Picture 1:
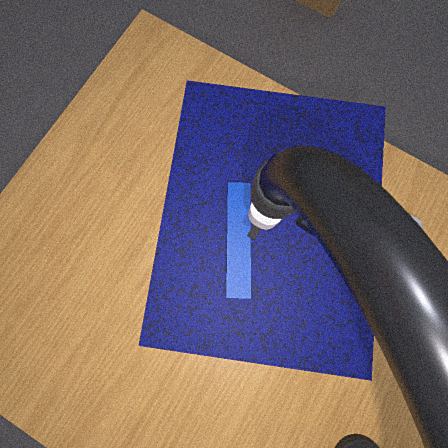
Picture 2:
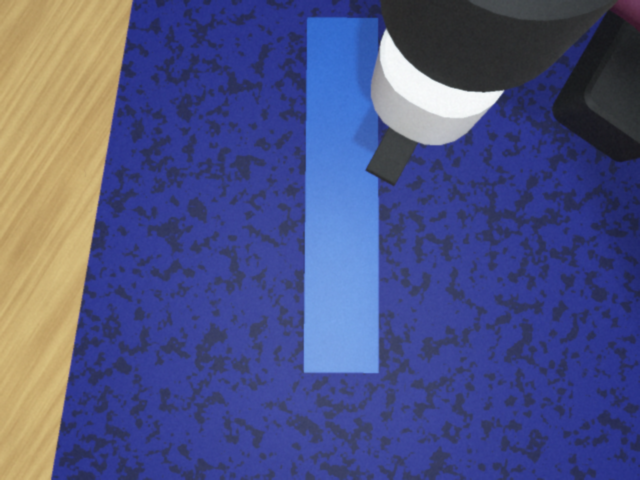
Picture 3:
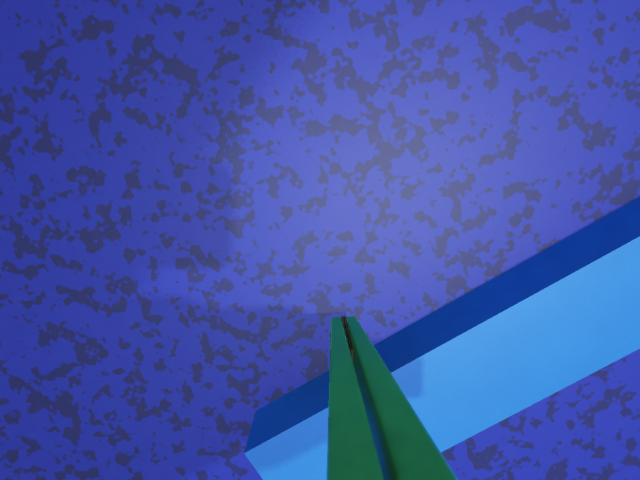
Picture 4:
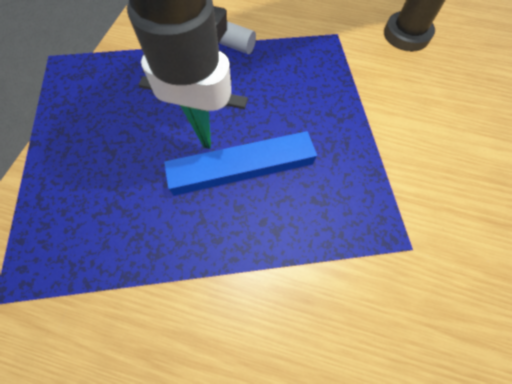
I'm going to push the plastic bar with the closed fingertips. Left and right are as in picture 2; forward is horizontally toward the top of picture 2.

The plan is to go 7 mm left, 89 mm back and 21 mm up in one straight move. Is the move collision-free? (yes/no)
yes
